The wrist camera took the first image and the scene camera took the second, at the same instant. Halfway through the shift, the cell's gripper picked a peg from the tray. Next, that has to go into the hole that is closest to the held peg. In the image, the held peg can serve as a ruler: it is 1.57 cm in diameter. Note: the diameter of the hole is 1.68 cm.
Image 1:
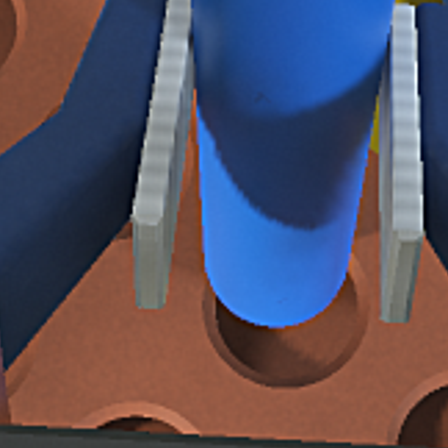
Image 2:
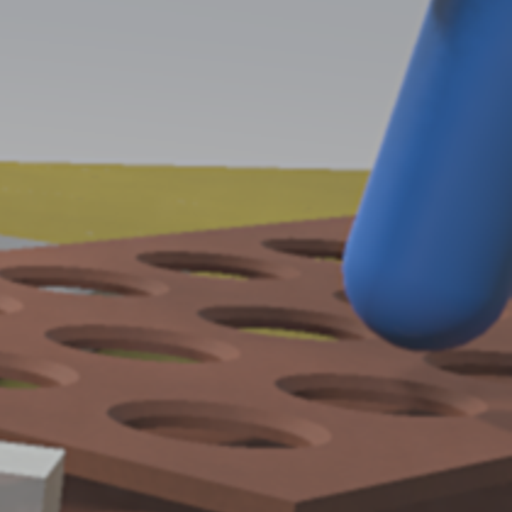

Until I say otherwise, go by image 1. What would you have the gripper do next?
Swing the peg's top 3° to the left and 11° toward the bottom of the picture, pivoting on its leading end. Shift the peg 1.2 mm to the right and 1.7 mm toward the bottom of the picture. Then slide it straight in.
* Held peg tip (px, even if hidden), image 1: (275, 281)
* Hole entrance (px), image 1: (286, 303)
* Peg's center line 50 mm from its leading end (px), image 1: (289, 42)
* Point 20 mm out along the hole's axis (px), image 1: (283, 267)
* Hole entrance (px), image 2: (380, 394)
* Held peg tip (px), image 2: (402, 346)
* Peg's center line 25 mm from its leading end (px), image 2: (490, 92)
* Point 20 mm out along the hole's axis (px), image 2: (406, 184)
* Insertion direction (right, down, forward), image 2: [-0.07, 0.98, 0.20]
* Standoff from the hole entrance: 4.6 mm
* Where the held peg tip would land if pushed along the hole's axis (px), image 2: (396, 393)
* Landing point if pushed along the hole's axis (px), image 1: (275, 289)

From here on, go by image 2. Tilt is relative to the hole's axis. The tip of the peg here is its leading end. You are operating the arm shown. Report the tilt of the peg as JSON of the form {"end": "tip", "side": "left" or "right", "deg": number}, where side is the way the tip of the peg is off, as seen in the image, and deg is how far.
{"end": "tip", "side": "left", "deg": 11}

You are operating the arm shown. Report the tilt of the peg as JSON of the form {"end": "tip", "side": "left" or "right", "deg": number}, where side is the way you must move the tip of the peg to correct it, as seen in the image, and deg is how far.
{"end": "tip", "side": "right", "deg": 11}
